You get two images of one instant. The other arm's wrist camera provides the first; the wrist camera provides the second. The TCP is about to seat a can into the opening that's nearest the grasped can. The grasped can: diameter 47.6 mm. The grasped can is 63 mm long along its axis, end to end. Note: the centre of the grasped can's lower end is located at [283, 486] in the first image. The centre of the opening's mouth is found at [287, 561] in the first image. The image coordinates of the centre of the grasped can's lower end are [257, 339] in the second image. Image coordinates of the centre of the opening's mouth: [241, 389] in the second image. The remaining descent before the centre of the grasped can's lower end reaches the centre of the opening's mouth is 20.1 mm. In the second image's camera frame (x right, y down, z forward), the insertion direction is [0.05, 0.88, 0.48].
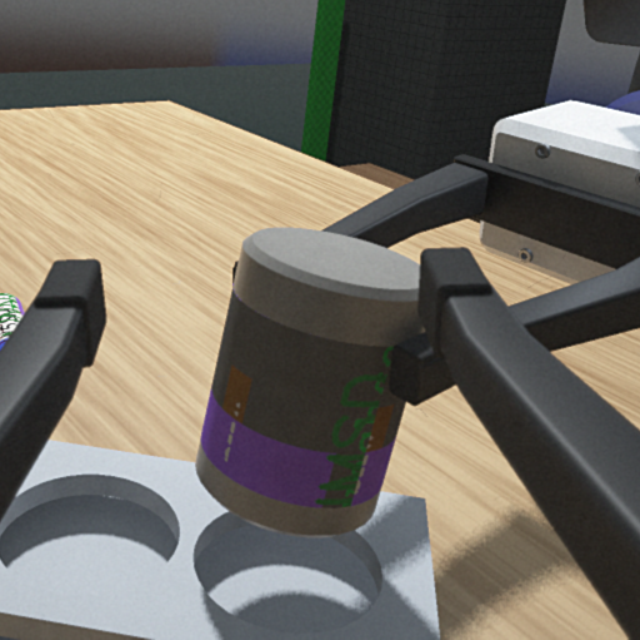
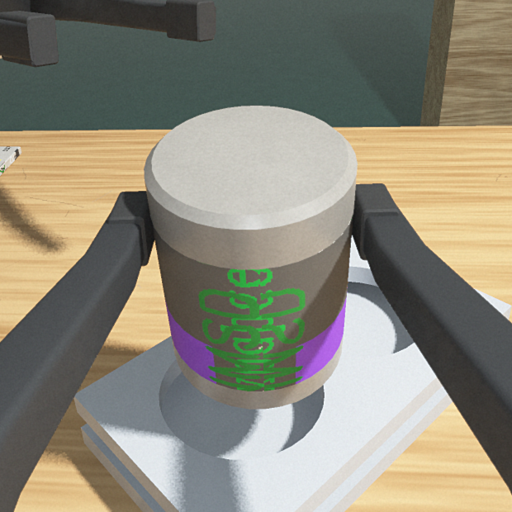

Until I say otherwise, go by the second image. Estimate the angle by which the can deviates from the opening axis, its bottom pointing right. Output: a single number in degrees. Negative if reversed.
1

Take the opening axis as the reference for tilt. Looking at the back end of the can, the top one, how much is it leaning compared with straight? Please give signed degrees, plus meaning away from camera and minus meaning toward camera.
-8°

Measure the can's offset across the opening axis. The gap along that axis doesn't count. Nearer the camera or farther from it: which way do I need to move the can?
Farther from it.

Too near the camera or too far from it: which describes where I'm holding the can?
Too near the camera.
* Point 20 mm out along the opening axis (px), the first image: [295, 498]
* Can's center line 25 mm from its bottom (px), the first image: [305, 400]
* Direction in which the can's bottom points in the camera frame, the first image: [-0.20, 0.94, 0.28]
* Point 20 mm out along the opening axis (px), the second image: [238, 338]
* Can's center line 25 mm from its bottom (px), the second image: [254, 277]
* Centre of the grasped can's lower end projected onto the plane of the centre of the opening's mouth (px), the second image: [259, 390]
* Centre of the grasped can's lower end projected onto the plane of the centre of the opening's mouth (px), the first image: [276, 549]
